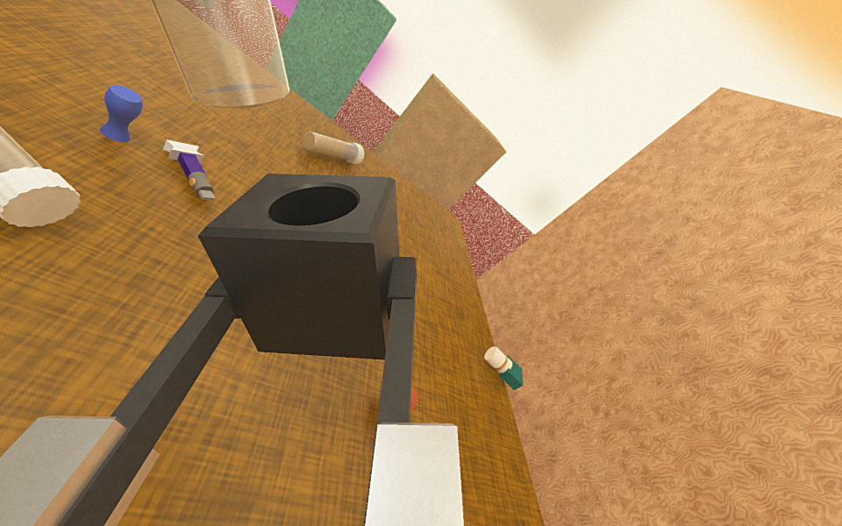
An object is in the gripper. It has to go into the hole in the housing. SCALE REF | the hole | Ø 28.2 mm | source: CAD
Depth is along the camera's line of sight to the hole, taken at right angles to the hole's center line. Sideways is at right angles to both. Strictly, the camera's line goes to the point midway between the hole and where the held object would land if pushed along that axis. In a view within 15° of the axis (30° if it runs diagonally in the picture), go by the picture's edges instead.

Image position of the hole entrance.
(313, 201)
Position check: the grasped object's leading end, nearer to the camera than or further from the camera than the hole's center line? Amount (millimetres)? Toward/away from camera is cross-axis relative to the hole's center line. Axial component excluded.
further, 11.1 mm
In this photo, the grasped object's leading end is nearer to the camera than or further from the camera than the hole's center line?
further
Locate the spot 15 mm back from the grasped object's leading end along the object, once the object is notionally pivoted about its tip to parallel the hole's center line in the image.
(222, 28)
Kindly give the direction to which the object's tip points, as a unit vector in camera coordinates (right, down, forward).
[-0.05, 0.72, 0.69]
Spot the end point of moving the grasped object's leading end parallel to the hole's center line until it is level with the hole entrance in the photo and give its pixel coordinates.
(274, 194)
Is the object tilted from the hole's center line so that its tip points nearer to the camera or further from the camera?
further
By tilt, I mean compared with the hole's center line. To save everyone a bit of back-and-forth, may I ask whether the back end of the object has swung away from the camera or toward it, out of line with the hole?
Toward
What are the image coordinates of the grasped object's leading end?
(243, 95)
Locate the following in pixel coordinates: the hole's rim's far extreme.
(307, 185)
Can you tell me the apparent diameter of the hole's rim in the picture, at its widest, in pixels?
90 px
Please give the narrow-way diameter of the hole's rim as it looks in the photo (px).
38 px
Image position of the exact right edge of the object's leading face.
(285, 92)
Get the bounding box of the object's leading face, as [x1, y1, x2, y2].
[198, 83, 285, 108]
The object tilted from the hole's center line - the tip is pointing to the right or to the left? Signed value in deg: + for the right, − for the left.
0
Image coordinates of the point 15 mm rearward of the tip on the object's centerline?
(223, 29)
